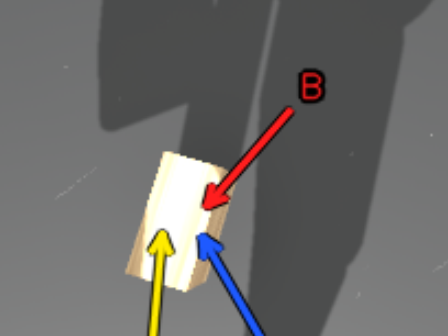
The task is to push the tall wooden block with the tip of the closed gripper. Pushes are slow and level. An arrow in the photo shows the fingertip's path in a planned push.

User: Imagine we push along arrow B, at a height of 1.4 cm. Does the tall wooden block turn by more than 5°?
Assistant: No
